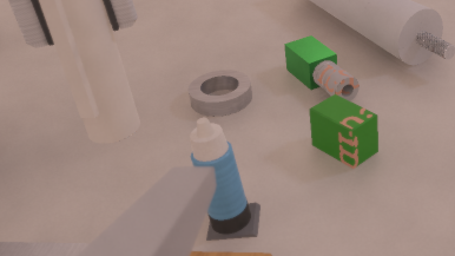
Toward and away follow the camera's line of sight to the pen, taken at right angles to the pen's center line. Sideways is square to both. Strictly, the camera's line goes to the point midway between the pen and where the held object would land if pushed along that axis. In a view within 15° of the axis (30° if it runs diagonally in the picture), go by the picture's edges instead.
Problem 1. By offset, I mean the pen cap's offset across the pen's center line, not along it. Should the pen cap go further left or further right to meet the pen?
right
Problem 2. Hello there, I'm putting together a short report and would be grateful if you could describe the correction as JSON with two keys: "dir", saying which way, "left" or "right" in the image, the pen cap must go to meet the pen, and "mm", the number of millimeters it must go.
{"dir": "right", "mm": 27}
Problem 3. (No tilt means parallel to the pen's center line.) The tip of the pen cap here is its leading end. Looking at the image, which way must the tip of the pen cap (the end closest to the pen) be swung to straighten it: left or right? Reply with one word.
right
